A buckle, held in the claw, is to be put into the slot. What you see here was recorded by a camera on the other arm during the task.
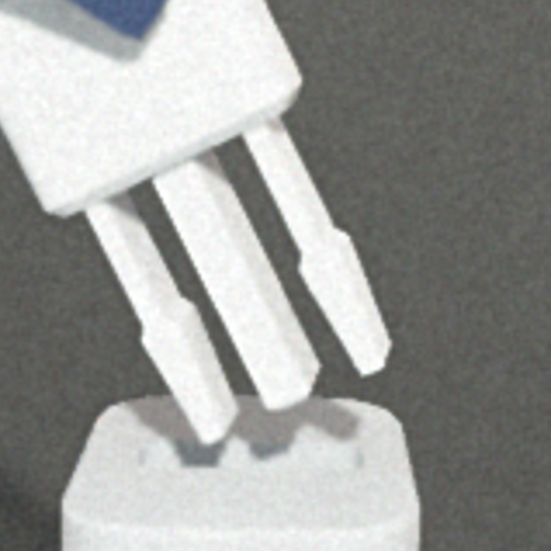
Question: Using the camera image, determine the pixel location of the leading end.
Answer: (297, 392)
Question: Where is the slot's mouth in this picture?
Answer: (251, 455)
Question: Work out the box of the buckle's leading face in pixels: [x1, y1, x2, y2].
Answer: [203, 342, 390, 443]
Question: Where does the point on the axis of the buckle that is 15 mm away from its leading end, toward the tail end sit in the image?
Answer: (208, 214)
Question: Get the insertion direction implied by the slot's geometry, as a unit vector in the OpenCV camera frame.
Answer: [-0.01, 0.98, 0.20]
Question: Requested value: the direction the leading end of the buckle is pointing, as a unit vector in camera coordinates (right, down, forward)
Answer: [0.44, 0.88, 0.16]
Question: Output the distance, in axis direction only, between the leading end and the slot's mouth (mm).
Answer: 6.0
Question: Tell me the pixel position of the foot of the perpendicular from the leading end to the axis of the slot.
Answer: (252, 379)
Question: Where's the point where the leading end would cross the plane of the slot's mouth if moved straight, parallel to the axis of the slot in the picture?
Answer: (296, 470)
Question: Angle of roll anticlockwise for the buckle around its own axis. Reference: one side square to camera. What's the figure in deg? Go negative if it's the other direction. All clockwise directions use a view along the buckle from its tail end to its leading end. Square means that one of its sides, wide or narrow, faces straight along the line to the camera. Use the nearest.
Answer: -16
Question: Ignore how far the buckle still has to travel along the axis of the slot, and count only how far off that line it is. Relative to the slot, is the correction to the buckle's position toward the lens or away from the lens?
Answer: Away from the lens
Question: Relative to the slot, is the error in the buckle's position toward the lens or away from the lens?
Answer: Toward the lens
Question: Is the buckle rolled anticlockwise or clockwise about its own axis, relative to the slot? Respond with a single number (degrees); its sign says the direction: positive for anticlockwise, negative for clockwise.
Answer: -10
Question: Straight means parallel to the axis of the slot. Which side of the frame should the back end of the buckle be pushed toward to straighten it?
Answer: Right
